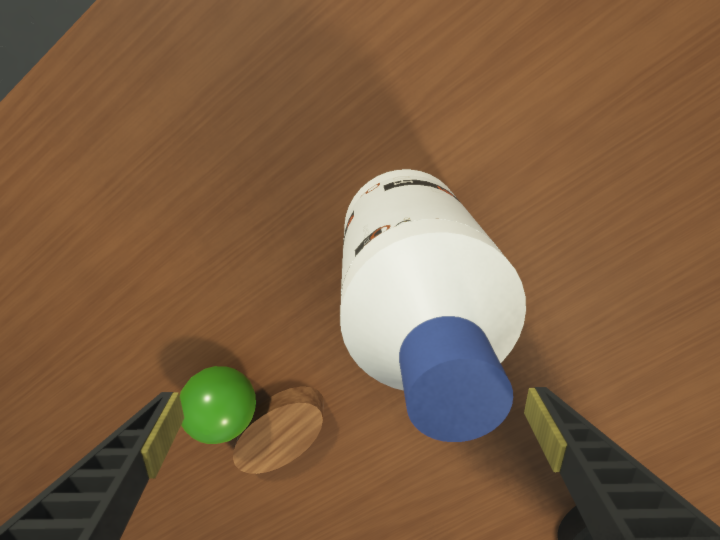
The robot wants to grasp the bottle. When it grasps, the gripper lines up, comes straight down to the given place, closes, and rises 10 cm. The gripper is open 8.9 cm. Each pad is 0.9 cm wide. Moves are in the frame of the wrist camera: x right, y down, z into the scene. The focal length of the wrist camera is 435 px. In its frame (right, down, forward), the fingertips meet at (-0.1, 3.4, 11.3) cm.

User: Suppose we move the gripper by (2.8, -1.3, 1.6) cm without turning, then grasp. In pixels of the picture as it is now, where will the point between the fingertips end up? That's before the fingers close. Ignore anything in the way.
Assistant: (452, 342)

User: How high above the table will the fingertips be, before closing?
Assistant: 12.1 cm

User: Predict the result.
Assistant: It's held firmly, and lifts cleanly.

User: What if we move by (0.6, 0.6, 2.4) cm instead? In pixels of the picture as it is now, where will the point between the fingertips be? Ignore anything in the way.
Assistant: (376, 397)

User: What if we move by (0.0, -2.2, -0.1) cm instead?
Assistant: (355, 319)

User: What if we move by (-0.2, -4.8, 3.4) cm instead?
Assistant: (349, 229)

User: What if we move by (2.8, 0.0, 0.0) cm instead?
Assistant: (464, 402)

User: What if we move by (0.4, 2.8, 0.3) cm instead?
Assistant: (370, 502)

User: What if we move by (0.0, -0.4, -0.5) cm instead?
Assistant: (354, 393)

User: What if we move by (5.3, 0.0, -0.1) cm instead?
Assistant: (562, 403)
